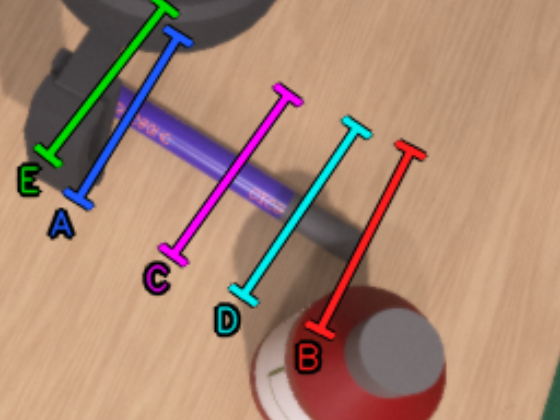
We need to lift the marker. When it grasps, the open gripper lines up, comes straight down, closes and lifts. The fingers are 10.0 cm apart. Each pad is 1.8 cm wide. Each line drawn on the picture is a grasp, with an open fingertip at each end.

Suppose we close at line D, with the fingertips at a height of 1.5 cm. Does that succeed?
No.
